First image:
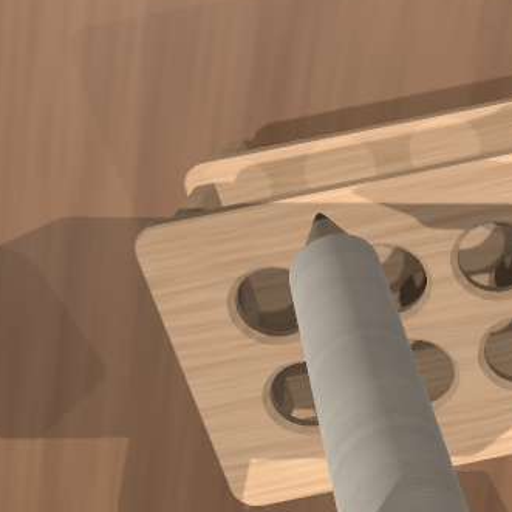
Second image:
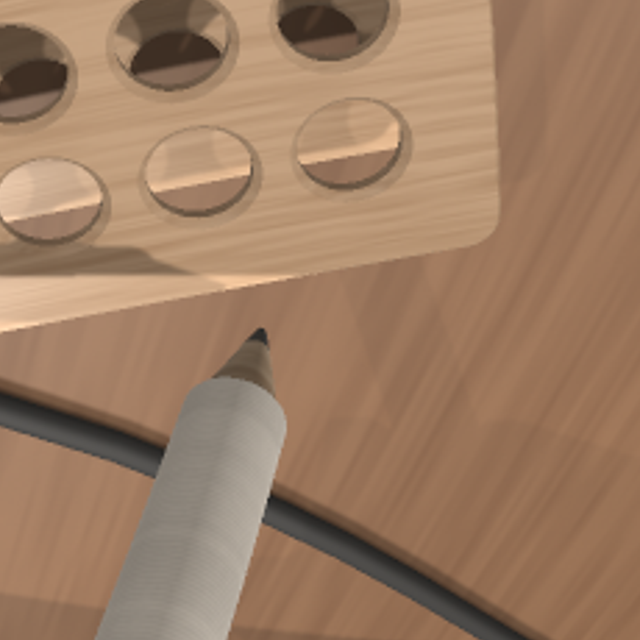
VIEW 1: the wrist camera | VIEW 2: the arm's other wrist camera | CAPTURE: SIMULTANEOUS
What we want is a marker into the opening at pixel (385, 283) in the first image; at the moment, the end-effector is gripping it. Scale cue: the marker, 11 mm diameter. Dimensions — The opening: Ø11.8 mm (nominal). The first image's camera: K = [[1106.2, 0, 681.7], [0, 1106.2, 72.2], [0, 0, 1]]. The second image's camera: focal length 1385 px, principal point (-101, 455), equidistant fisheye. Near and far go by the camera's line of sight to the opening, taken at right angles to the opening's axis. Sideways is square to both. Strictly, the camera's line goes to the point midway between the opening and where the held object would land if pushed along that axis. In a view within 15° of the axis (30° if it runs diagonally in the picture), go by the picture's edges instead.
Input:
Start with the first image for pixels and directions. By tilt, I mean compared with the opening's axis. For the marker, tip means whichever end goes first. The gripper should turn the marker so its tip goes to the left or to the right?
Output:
So the tip goes to the right.
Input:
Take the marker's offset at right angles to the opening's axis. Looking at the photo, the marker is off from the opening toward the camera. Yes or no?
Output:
Yes
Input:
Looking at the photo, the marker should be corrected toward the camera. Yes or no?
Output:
No
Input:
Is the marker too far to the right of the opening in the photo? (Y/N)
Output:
N
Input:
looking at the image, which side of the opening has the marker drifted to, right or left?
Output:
left
